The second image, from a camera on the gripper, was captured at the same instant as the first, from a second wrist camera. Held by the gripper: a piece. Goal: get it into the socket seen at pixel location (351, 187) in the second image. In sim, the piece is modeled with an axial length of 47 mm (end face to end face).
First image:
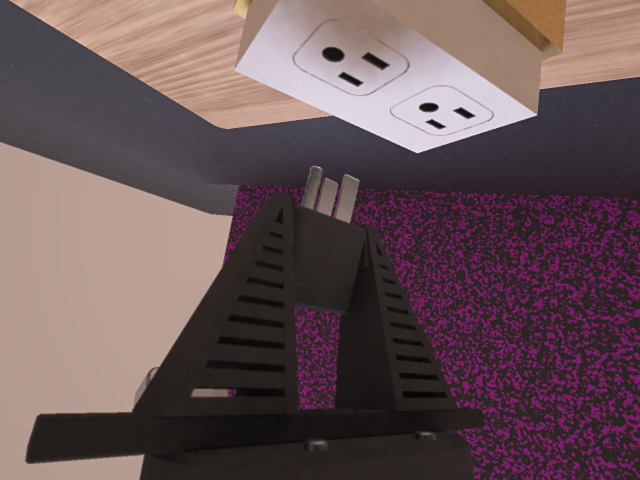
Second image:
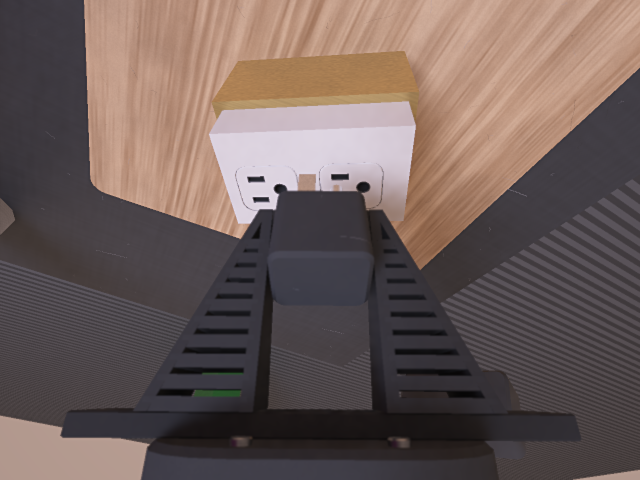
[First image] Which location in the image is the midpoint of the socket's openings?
(349, 63)
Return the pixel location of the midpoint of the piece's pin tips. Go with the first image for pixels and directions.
(330, 174)
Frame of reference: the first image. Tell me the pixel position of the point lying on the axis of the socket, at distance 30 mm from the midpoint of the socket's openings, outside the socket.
(333, 156)
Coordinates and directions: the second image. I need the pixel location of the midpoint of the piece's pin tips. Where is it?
(321, 189)
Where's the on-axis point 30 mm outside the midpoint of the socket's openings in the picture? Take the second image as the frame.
(351, 231)
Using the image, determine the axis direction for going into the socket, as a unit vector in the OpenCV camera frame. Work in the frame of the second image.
[0.06, -0.70, 0.71]
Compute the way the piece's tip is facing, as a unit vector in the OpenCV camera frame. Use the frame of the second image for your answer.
[0.01, -0.66, 0.75]
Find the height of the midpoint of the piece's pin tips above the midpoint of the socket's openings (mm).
28 mm
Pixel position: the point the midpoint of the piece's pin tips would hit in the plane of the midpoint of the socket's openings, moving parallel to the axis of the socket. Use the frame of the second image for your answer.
(324, 150)
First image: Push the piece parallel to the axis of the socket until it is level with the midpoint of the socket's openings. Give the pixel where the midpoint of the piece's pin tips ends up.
(342, 103)
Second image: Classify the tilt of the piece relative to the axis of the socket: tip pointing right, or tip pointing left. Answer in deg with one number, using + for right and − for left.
-3
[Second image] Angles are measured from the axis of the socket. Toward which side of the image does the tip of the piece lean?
Left
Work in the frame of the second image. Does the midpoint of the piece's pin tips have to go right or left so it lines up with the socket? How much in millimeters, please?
right, 13 mm
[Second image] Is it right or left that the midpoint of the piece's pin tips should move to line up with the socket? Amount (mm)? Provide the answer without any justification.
right, 13 mm
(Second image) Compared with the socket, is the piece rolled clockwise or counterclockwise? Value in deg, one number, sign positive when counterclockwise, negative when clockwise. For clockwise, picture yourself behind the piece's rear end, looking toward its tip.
-4
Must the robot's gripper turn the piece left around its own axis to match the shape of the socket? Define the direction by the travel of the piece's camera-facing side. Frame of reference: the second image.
yes
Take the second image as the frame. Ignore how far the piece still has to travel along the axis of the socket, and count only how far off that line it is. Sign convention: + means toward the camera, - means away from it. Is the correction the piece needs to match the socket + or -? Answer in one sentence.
The correction is -.
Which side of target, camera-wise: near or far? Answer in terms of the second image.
Near.
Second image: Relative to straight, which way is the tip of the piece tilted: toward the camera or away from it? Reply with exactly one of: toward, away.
away
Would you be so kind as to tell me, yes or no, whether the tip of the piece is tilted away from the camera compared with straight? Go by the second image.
Yes
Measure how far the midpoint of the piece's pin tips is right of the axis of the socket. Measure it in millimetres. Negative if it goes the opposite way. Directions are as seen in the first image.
0
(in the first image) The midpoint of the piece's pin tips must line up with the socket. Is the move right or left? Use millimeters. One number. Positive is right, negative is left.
0
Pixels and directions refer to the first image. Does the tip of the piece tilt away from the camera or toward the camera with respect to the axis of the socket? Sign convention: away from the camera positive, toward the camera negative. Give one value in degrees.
-1
